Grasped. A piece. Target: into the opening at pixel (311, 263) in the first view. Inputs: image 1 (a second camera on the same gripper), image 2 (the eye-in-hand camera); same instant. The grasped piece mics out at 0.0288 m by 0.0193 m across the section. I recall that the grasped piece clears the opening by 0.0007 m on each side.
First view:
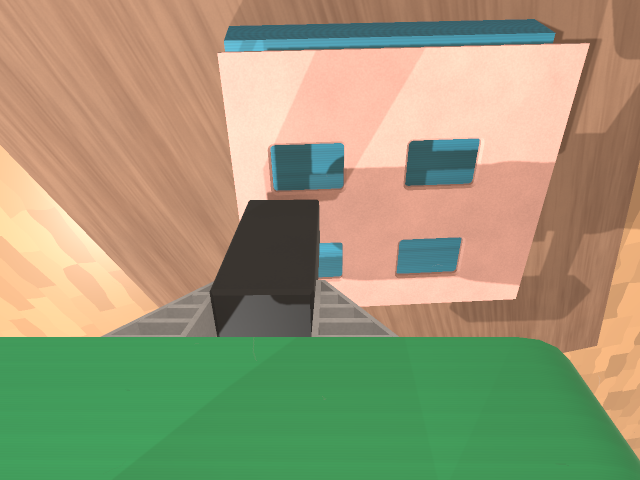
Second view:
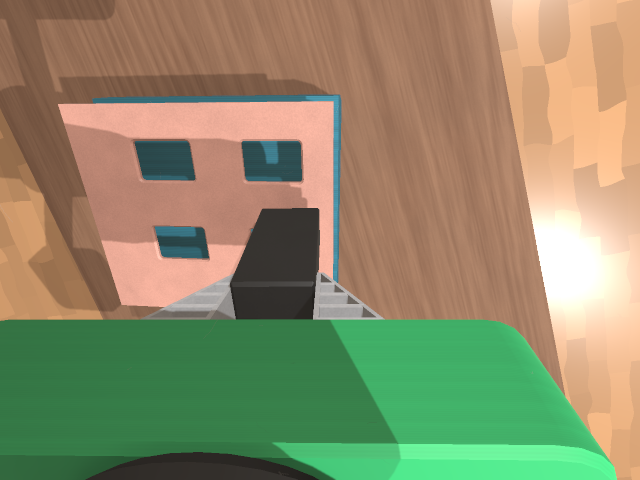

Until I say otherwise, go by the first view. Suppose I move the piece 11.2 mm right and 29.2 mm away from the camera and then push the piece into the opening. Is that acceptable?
No. Swing the piece's rear end 4° right and 3° away from the camera, pivoting on its tip. Then make that move, and guide it straight in.

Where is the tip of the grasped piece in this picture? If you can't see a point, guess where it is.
(285, 220)

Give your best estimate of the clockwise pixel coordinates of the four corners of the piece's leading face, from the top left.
(251, 201), (316, 201), (317, 237), (255, 238)

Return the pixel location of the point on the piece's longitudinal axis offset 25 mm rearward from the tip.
(278, 249)

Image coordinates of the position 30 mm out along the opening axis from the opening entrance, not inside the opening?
(313, 304)

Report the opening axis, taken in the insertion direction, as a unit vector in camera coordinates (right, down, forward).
[-0.05, -0.52, 0.85]

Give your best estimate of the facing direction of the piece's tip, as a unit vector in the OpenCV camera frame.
[0.02, -0.47, 0.88]

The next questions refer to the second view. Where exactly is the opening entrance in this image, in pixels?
(271, 162)

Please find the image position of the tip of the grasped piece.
(291, 224)

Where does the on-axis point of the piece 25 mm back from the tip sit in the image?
(286, 249)

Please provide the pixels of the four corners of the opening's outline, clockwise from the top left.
(239, 141), (300, 141), (301, 183), (244, 182)

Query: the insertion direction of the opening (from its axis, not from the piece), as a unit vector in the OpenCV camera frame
[0.09, -0.43, 0.90]

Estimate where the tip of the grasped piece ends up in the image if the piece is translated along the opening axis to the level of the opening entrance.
(294, 217)

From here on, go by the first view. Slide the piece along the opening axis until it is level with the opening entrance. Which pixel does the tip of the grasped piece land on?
(285, 208)

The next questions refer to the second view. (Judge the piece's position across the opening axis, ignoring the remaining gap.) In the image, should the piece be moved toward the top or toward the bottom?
Top
